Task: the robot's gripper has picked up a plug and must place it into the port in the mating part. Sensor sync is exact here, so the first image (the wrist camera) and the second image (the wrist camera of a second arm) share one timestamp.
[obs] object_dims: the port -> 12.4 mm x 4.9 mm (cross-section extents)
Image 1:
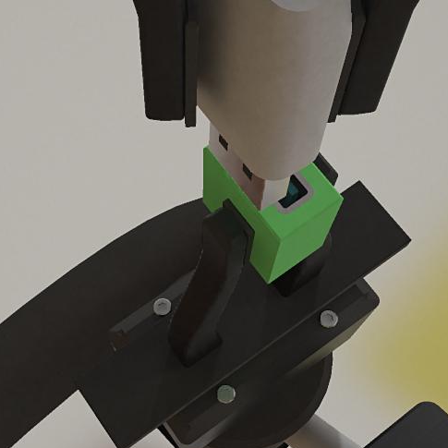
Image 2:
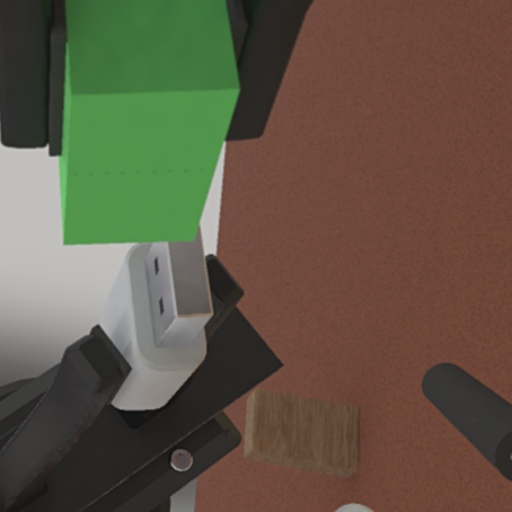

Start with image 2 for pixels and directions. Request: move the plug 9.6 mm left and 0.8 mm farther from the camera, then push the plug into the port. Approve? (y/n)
No. Swing the plug's rear end 6 deg right and 4 deg closer to the camera, pivoting on its leading end. Roll it 2 deg counterclockwise, as seen from its rear end. Then make that move, and push it straight in.
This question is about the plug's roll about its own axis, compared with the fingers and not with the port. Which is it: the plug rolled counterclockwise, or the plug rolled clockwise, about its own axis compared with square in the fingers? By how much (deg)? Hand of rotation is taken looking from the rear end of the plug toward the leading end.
counterclockwise, 31 deg
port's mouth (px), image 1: [272, 171]
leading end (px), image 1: [246, 171]
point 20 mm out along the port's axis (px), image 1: [285, 112]
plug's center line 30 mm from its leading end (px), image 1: [267, 18]
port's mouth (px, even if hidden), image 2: [120, 158]
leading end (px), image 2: [188, 267]
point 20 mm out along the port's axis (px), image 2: [107, 250]
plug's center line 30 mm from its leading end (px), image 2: [139, 344]
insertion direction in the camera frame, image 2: [-0.04, -0.44, -0.90]
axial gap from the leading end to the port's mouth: 18.5 mm
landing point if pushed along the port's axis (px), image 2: [213, 183]
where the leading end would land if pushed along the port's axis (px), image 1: [240, 219]
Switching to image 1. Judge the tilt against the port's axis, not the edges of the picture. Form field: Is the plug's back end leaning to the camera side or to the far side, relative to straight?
The back end leans 7° to the far side.
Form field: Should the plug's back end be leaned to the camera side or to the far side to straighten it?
The back end should be leaned 7° to the camera side.
